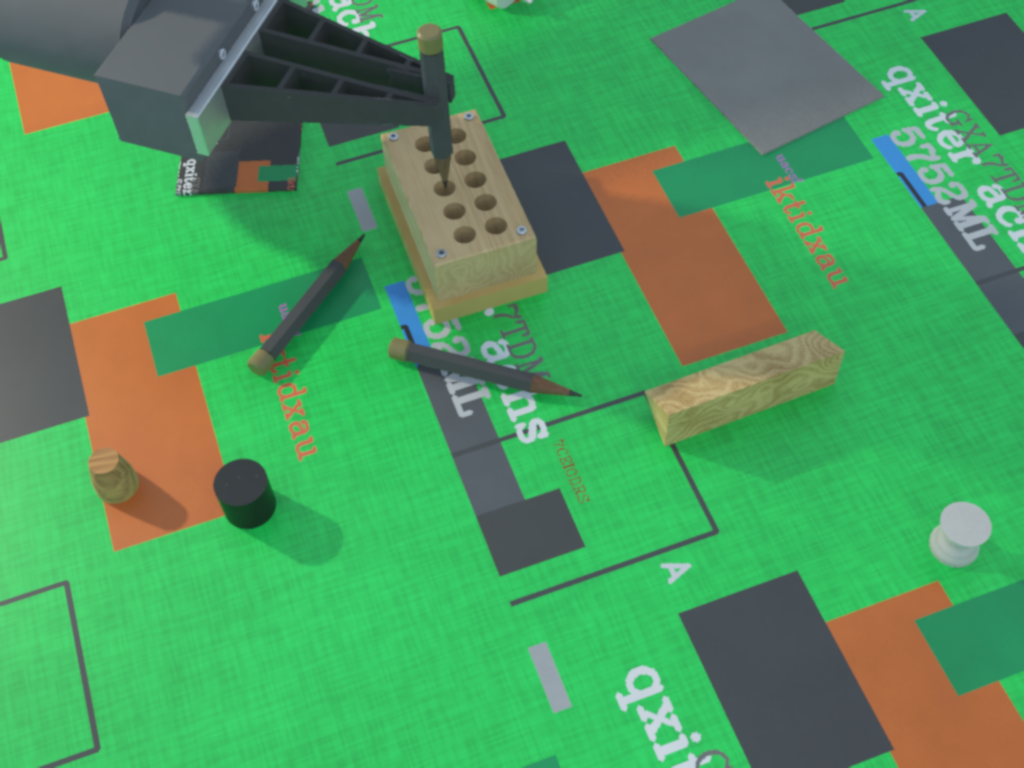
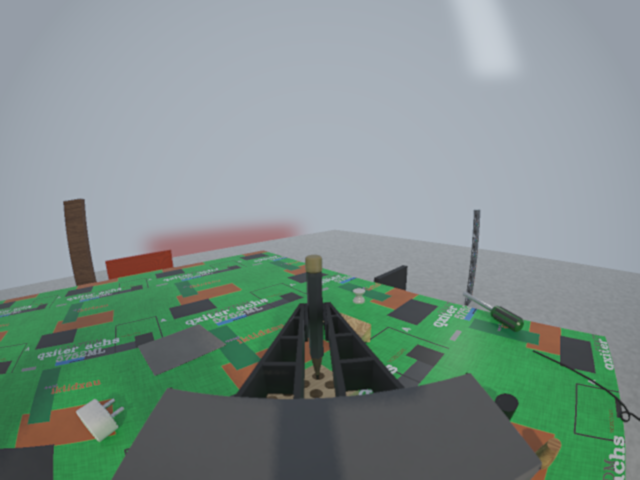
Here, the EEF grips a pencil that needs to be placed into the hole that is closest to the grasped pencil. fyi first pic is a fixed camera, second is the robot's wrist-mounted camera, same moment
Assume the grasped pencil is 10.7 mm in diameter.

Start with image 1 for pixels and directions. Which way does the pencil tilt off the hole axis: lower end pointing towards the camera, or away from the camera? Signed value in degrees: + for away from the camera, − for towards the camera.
1
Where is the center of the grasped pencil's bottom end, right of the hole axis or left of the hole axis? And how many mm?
3.0 mm left
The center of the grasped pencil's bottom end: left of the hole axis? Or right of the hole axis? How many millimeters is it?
3.0 mm left
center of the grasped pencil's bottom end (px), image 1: (445, 187)
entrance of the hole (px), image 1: (454, 211)
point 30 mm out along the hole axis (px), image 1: (450, 168)
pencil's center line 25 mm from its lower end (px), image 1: (441, 151)
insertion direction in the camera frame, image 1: [0.03, 0.56, 0.83]
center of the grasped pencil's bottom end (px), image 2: (317, 379)
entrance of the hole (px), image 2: (316, 393)
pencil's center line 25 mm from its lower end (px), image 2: (316, 354)
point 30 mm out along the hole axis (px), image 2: (314, 366)
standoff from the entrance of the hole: 18.1 mm
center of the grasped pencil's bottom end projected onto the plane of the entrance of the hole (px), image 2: (318, 395)
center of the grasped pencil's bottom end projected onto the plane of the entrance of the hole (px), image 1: (448, 212)
